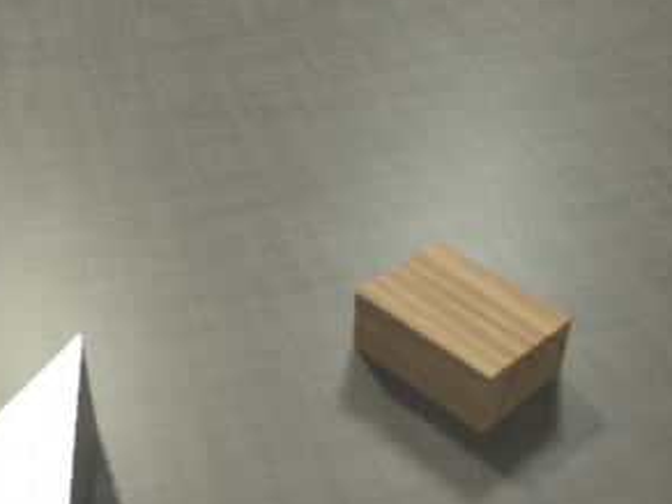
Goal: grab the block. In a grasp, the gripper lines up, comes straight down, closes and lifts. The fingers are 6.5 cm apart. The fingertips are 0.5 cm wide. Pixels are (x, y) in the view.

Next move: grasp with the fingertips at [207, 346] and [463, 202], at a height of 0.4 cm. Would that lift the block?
No
